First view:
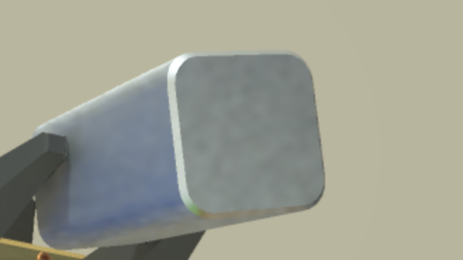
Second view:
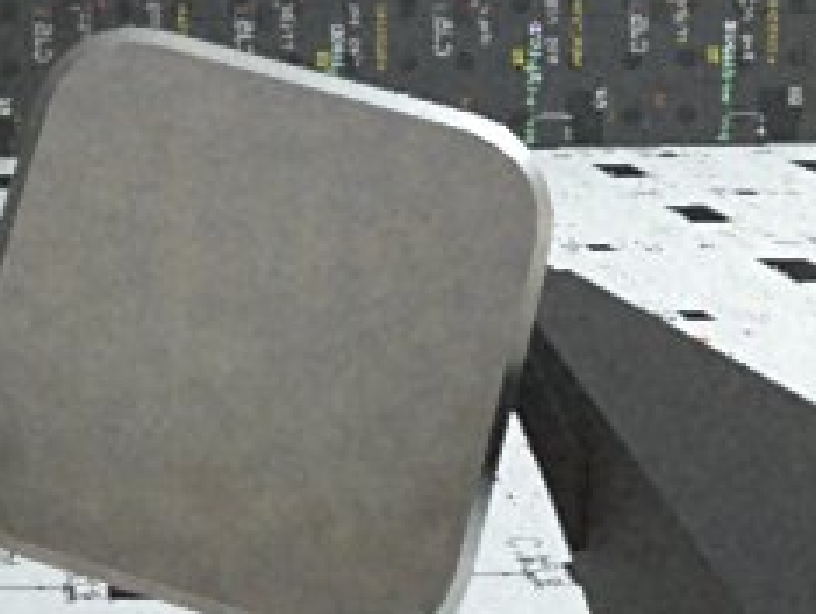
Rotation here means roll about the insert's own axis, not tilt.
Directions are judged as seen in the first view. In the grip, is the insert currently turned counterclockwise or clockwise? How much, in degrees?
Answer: Counterclockwise, 15.7°
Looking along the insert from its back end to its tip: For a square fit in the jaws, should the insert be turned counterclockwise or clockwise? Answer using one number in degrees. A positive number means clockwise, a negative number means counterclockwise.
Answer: -15.7
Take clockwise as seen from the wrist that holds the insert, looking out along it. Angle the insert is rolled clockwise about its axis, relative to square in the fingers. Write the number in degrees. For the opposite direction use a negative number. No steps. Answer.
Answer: 15.7
